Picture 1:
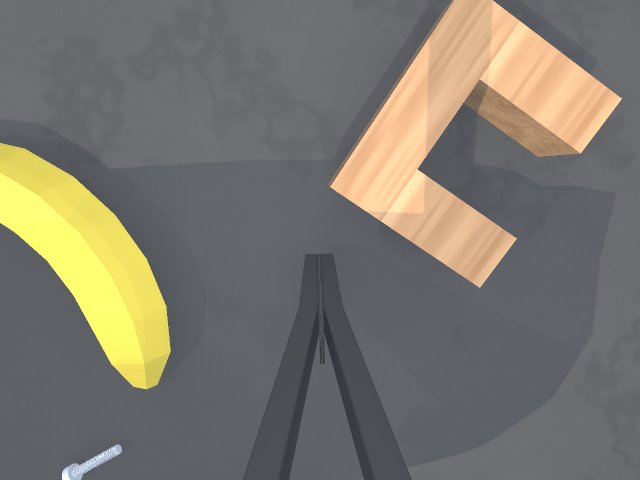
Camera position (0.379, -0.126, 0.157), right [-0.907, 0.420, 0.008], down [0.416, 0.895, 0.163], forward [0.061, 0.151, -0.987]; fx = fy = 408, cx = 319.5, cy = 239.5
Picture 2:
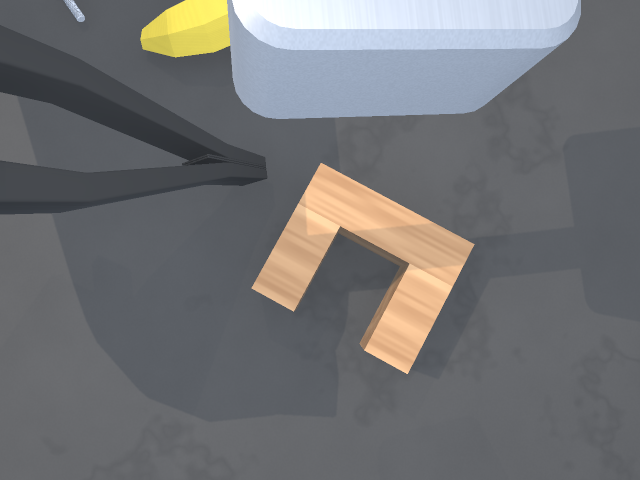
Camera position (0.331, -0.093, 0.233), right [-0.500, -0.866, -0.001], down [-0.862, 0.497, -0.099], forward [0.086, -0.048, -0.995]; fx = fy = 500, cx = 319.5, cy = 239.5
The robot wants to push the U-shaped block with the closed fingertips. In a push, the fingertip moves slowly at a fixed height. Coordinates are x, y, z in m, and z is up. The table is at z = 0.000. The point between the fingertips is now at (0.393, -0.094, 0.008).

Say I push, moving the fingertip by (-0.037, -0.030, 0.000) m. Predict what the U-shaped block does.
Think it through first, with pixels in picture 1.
The push goes from (319, 268) to (377, 150).
In picture 1, it goes mostly up.
The center of mass is at (449, 139). Projected to the push's height, it's at (445, 140).
The push's line passes left of the center of mass.
Pushing up, left of the center of mass, turns it clockwise.
Answer: It slides, and turns clockwise by about 15° (seen from above).

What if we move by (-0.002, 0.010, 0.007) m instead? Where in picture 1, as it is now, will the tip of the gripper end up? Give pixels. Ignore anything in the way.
(337, 294)

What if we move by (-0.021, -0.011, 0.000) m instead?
(358, 219)
